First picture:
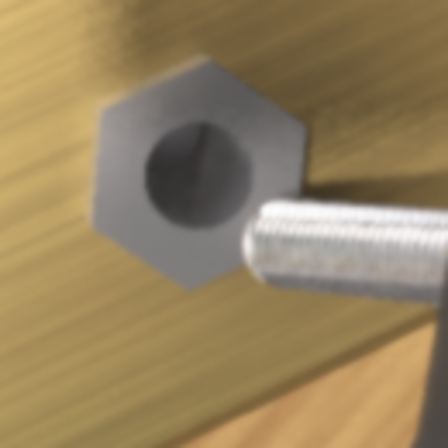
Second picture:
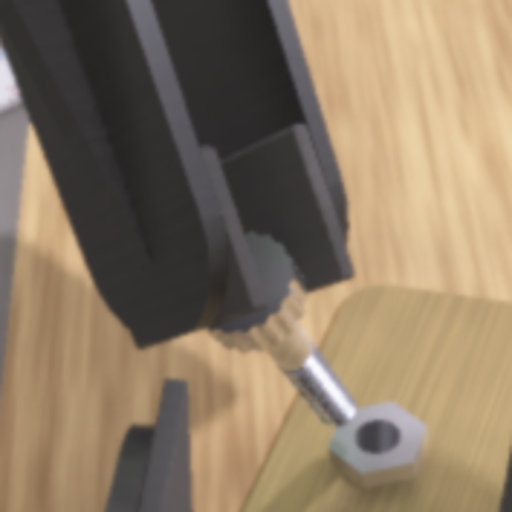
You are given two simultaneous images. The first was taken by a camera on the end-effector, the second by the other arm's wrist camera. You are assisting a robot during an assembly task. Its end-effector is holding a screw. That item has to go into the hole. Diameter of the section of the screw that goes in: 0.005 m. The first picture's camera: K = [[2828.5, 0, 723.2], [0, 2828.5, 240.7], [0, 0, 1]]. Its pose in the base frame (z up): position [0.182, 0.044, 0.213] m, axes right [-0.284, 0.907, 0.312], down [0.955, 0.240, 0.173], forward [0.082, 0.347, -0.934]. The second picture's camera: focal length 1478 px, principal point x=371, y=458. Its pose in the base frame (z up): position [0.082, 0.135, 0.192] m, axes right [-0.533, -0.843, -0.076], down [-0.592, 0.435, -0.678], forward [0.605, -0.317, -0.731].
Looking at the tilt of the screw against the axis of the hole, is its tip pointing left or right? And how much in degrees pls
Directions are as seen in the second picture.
right, 13°
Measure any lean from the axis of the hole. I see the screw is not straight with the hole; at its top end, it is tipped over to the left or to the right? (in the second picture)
It is tipped to the left.
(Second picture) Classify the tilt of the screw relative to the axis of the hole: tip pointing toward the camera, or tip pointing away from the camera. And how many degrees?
away, 21°
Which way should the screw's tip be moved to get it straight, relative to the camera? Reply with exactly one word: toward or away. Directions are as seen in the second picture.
toward
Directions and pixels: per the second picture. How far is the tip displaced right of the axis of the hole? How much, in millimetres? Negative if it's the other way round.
-4.6
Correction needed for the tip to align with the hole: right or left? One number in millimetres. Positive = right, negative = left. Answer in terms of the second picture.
4.6
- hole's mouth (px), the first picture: x=199, y=176
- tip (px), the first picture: x=279, y=243
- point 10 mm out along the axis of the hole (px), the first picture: x=225, y=204
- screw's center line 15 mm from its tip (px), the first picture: x=440, y=258
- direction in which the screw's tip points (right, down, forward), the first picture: [-0.67, -0.05, 0.74]
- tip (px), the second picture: x=338, y=410
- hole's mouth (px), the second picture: x=377, y=436
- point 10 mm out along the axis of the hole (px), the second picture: x=371, y=381
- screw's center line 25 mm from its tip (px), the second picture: x=275, y=328
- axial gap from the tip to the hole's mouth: 6.0 mm
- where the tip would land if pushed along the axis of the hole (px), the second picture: x=342, y=442
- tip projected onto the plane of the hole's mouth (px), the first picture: x=262, y=225
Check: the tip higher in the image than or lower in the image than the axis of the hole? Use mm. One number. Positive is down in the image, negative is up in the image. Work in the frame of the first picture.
3.1
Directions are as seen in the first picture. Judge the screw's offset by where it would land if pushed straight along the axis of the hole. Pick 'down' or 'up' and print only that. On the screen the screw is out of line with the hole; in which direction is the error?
down
